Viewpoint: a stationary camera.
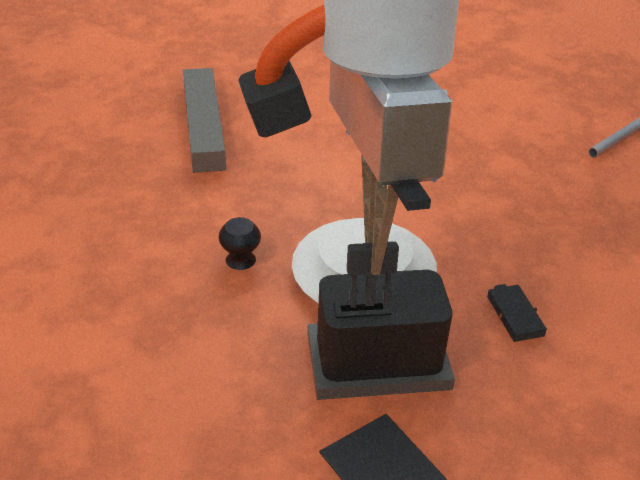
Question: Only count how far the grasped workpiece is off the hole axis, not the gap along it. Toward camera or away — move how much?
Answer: 6.3 mm away from the camera.

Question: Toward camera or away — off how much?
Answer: 6.3 mm toward the camera.

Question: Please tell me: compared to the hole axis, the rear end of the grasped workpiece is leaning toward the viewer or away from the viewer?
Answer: away

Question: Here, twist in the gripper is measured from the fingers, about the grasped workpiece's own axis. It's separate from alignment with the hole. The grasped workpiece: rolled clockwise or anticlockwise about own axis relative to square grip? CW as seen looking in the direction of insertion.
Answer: clockwise

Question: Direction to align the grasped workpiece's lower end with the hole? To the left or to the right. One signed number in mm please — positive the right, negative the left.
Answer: -4.4

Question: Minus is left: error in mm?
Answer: 4.4 mm
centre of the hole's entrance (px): [362, 307]
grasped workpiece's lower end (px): [369, 304]
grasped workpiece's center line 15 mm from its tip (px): [370, 284]
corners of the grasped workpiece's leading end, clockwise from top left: [349, 303], [387, 300], [388, 305], [351, 307]
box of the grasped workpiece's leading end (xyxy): [349, 300, 388, 307]
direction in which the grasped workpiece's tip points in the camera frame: [-0.03, 0.84, 0.54]
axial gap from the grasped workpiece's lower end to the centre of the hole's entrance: 9.5 mm
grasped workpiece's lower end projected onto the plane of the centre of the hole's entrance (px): [368, 314]
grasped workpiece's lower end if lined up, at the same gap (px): [363, 296]
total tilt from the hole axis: 8°
